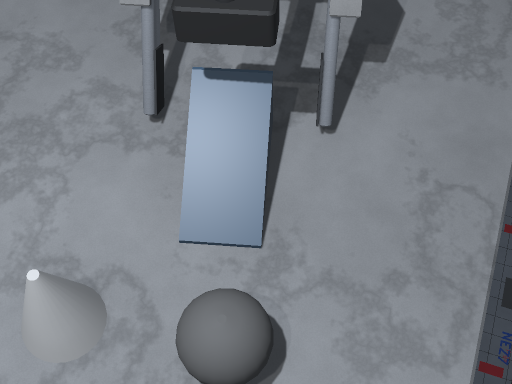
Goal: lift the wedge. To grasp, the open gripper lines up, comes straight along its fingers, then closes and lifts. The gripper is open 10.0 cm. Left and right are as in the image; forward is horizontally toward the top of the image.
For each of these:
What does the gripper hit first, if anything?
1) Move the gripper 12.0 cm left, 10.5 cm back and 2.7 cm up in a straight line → The wedge
